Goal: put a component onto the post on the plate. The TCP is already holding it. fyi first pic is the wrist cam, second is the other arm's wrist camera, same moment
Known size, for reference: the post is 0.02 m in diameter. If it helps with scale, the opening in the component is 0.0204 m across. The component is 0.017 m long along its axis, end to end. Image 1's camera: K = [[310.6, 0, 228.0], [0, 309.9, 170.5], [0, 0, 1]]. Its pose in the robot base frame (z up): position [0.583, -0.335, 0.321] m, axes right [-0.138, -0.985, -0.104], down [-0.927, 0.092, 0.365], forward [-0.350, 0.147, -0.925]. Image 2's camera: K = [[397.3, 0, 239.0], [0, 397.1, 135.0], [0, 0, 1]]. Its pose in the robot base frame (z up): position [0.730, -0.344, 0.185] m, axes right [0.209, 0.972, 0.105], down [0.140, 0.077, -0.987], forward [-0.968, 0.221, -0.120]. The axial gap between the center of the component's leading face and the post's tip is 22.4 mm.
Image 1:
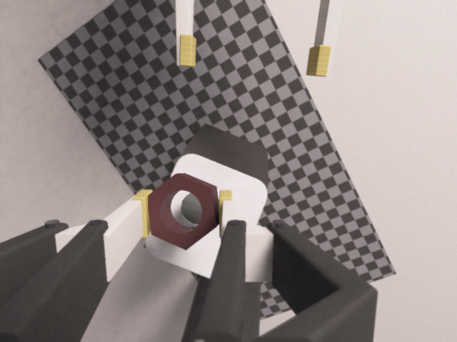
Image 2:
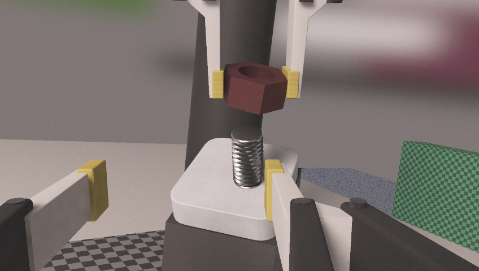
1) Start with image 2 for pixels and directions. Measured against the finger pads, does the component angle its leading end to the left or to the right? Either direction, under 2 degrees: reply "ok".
left
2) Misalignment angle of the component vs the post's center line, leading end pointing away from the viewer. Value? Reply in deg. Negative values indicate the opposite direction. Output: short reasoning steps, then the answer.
If it were straight, the component would be seen about 64° from end-on
It's seen about 68° from end-on
Its rear end leans 68 - 64 = 4° away from the viewer, so its leading end points toward the viewer
Final answer: -4
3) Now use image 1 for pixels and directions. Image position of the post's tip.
(196,208)
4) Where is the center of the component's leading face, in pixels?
(189,207)
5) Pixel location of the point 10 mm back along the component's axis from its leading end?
(184,209)
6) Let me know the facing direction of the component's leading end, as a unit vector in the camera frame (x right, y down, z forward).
[0.12, -0.01, 0.99]
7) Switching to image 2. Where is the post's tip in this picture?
(247,132)
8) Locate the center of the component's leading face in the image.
(251,100)
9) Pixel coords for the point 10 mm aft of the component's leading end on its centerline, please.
(254,84)
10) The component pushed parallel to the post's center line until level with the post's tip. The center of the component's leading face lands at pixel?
(252,134)
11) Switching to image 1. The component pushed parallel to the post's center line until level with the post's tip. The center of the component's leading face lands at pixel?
(191,204)
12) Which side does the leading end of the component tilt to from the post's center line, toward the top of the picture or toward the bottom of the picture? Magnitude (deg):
3 degrees up
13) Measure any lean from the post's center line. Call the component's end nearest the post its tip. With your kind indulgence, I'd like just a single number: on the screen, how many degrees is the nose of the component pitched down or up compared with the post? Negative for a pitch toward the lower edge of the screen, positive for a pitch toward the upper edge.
+3°
